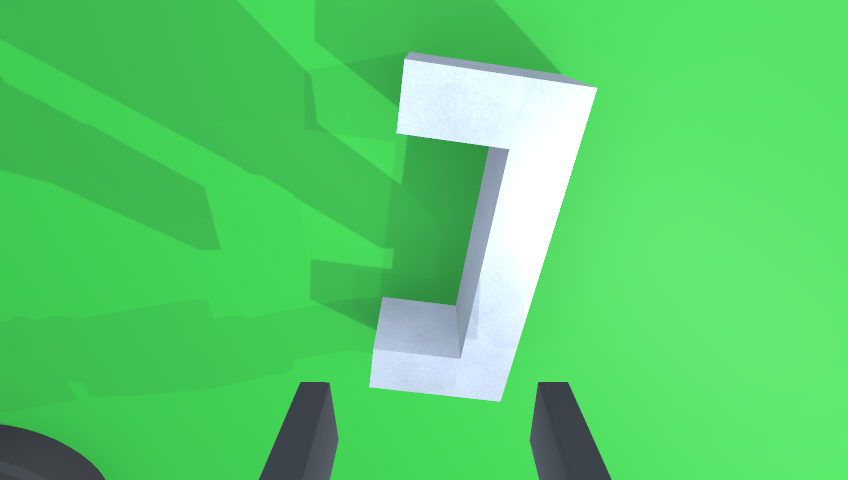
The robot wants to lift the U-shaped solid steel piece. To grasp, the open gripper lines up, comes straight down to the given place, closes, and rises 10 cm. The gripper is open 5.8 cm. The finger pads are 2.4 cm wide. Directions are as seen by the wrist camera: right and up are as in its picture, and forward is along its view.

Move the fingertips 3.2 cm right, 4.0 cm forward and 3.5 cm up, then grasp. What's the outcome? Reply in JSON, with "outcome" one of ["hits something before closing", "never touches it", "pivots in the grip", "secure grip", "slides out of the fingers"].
{"outcome": "secure grip"}
